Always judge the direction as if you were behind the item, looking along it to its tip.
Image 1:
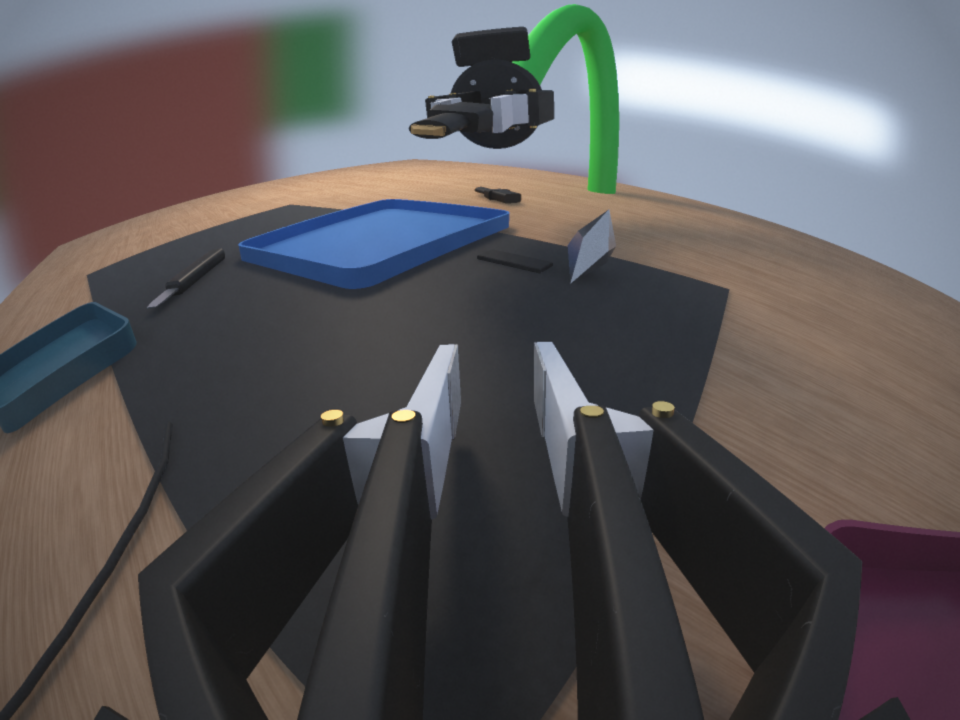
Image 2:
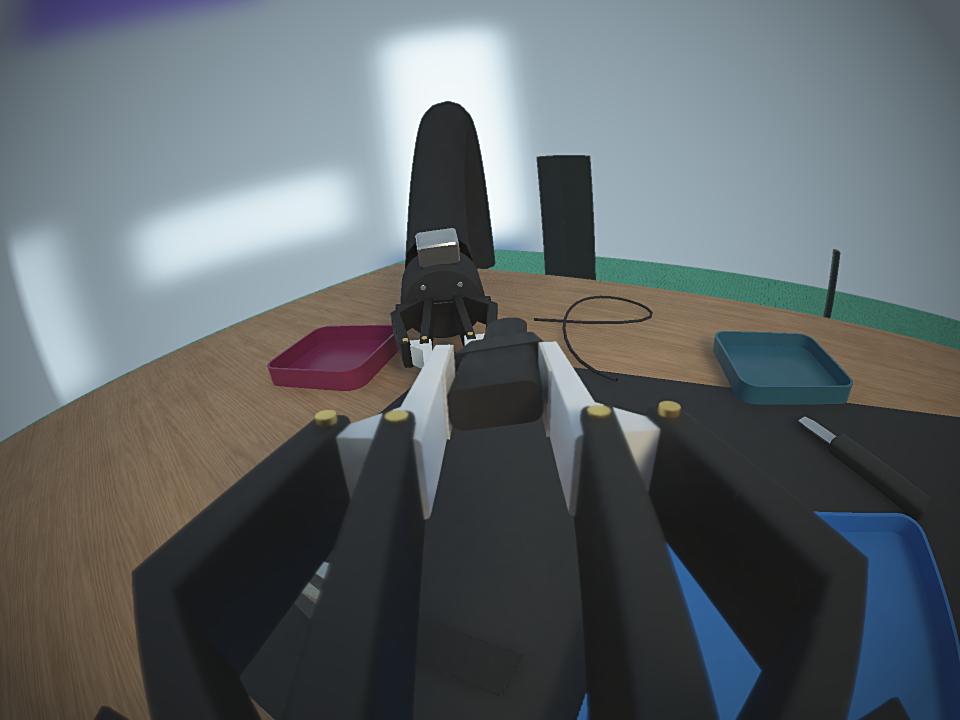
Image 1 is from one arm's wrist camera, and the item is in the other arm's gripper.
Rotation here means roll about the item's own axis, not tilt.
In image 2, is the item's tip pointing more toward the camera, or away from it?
Away
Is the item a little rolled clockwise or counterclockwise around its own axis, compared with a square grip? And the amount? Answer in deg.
9° counterclockwise
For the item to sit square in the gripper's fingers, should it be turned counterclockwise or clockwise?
Clockwise
